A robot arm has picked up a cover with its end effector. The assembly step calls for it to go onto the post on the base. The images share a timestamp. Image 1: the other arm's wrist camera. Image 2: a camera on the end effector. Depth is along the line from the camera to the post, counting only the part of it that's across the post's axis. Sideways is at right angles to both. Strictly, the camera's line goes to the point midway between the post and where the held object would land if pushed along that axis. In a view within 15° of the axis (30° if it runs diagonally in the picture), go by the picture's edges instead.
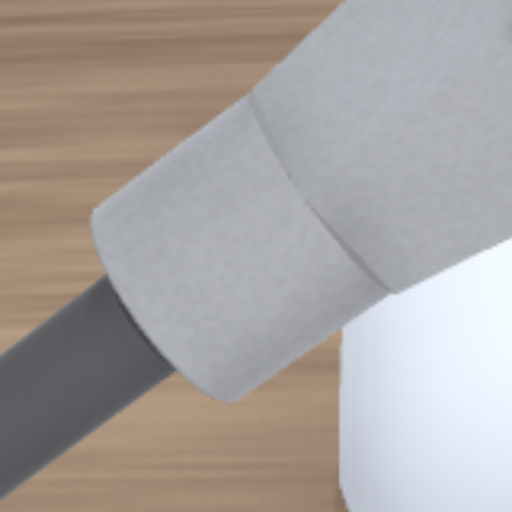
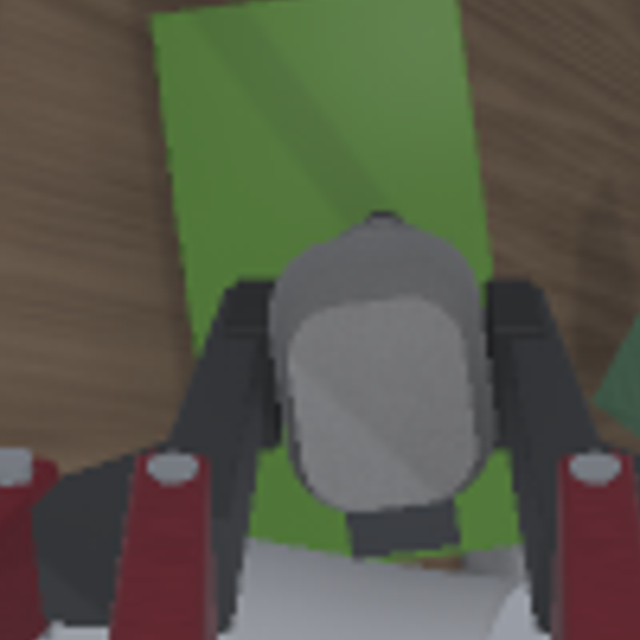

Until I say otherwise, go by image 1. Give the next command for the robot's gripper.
It's lined up and straight, so guide it straight on.

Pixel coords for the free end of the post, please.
(148, 317)

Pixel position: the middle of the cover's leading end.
(165, 305)

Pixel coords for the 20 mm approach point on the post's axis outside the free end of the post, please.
(344, 176)

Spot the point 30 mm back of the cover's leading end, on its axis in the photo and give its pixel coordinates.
(466, 91)

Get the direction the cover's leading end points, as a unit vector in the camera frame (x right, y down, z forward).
[-0.81, 0.53, 0.25]

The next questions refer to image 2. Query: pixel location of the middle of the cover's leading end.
(383, 282)

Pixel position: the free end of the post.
(383, 280)

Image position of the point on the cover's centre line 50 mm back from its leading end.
(382, 338)

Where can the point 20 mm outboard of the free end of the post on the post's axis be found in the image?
(383, 299)

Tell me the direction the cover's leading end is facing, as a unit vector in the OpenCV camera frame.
[0.00, 0.05, 1.00]

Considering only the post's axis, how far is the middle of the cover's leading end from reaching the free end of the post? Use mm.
1.8 mm

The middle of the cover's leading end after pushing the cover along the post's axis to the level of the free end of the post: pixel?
(383, 280)

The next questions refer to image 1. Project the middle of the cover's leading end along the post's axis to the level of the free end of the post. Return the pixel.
(148, 317)

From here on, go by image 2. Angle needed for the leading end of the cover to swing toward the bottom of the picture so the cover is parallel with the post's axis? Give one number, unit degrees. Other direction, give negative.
0
